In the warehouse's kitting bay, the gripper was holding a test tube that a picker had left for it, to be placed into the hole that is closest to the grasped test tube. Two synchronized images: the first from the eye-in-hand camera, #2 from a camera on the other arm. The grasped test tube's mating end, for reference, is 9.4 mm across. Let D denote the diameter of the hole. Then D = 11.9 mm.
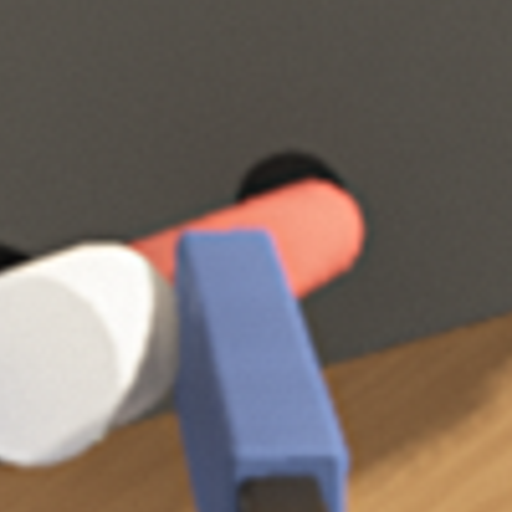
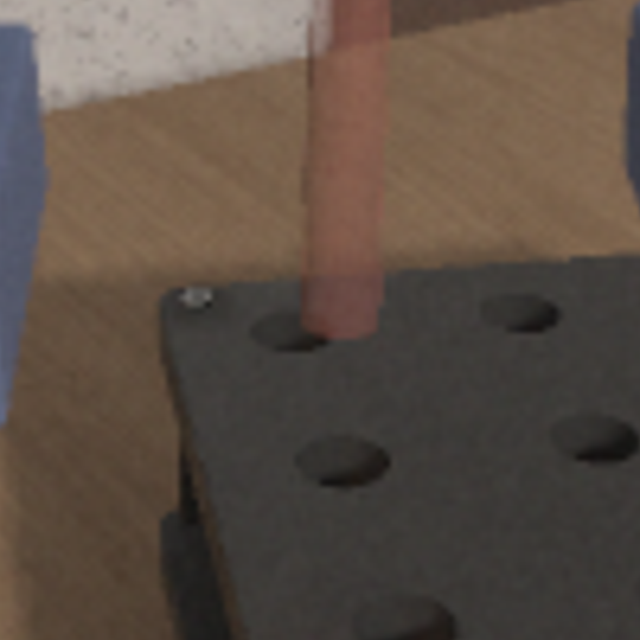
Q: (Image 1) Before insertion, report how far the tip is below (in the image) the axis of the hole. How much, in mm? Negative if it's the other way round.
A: 0.7

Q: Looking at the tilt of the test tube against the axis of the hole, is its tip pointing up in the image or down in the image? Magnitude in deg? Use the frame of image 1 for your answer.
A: up, 1°

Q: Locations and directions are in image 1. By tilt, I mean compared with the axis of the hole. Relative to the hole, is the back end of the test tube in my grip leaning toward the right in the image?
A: No

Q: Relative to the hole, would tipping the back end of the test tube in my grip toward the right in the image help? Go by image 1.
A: Yes

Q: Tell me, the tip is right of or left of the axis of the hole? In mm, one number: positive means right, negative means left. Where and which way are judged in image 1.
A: 2.6

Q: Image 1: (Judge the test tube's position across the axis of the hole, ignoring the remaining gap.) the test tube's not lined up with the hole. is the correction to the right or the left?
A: to the left
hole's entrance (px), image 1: (290, 207)
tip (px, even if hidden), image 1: (313, 230)
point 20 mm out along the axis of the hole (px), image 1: (286, 222)
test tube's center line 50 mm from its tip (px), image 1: (185, 293)
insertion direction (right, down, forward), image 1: [0.13, -0.14, 0.98]
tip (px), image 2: (339, 327)
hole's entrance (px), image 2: (342, 461)
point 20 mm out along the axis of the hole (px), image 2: (346, 322)
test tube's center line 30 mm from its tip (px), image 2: (347, 83)
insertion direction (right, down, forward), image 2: [-0.02, 0.91, 0.41]
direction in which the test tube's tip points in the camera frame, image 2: [-0.03, 0.97, 0.23]
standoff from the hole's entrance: 20.7 mm
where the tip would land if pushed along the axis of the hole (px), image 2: (334, 472)
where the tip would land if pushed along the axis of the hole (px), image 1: (315, 214)

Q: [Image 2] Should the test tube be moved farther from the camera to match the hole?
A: Yes
